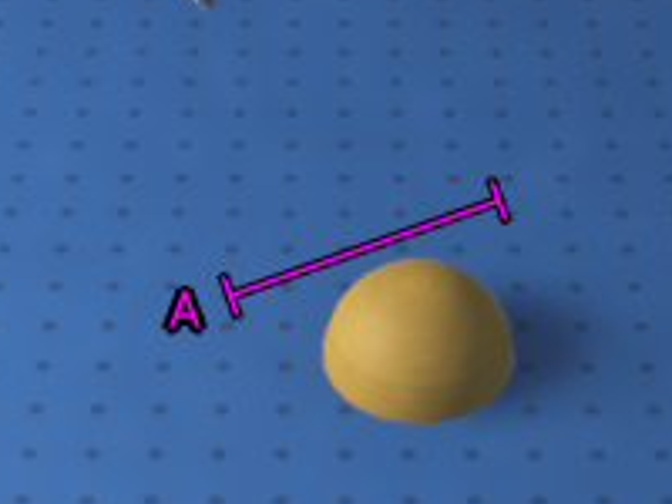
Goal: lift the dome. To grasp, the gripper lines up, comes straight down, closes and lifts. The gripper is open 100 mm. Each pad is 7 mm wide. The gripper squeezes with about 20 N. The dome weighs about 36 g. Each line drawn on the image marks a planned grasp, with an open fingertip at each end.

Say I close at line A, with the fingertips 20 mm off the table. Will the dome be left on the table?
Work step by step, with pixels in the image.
Open fingertips: [230, 295] and [498, 200]
Way in: clear.
Between the pads: nothing. They close 7 mm to the side of it.
Answer: Yes
